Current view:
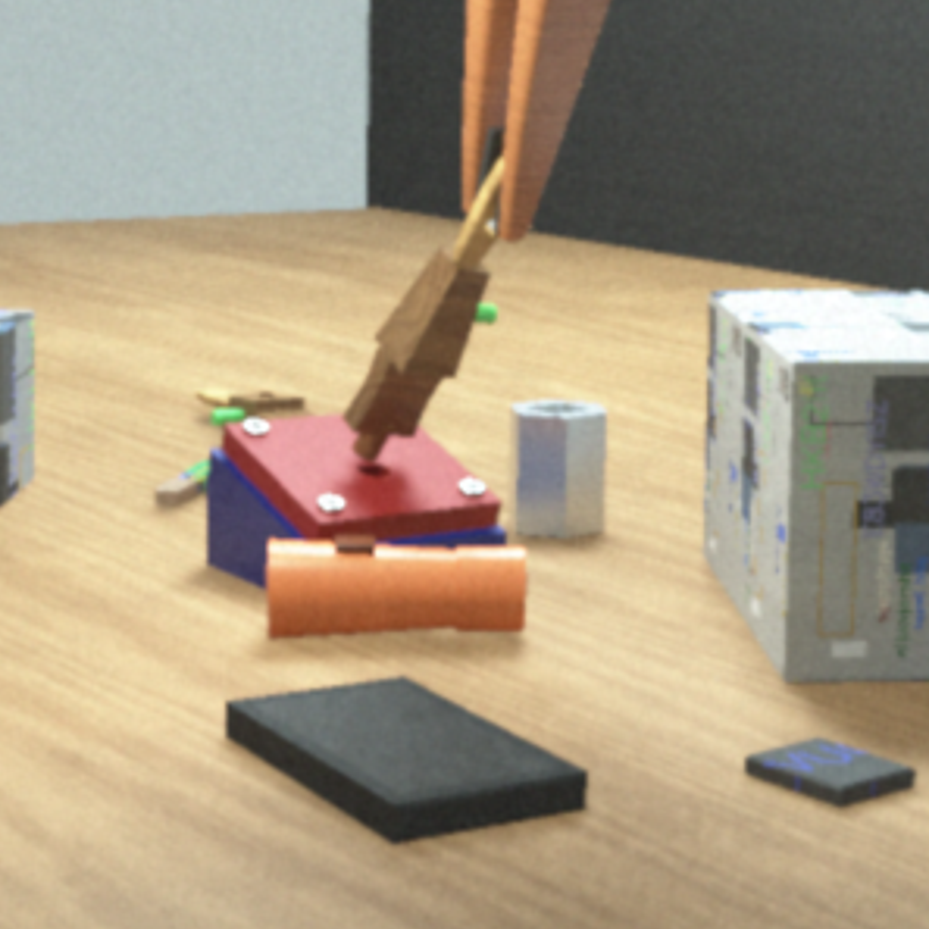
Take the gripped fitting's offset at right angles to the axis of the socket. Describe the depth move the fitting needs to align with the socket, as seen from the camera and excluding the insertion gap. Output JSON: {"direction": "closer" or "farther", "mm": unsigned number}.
{"direction": "closer", "mm": 3.8}
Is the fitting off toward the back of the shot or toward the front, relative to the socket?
Toward the back
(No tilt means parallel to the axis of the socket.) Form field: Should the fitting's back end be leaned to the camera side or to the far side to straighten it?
The back end should be leaned 2° to the far side.
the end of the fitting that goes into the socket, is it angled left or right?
left
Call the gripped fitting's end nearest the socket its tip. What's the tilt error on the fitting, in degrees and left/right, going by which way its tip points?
16° left
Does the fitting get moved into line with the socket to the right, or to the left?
right
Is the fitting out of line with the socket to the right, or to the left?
left
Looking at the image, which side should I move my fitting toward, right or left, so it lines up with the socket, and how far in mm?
Right, 2.9 mm
